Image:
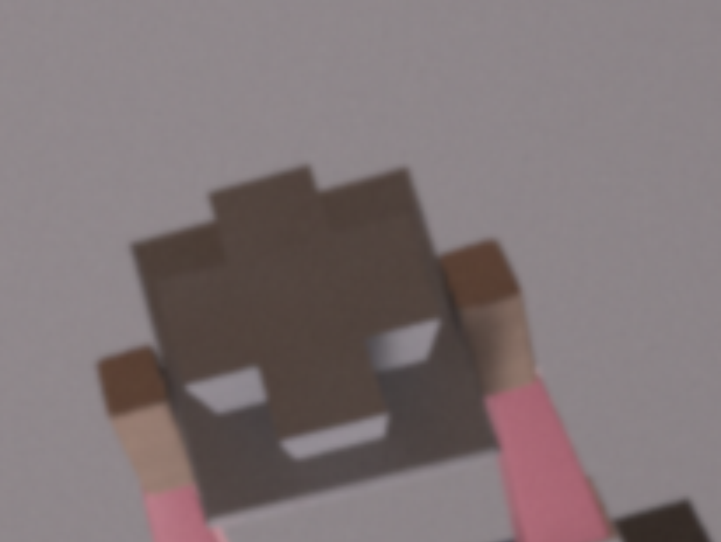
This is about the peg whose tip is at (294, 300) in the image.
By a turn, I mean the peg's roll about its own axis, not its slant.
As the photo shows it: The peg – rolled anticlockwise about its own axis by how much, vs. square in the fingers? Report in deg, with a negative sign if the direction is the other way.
-2

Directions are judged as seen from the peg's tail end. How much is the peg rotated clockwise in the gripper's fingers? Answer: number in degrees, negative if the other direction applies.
-2

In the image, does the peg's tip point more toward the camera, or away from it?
toward

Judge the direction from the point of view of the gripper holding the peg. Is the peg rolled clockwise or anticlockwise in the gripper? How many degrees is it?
anticlockwise, 2°

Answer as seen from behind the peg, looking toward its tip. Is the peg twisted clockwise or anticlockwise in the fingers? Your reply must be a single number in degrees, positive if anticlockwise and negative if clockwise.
2
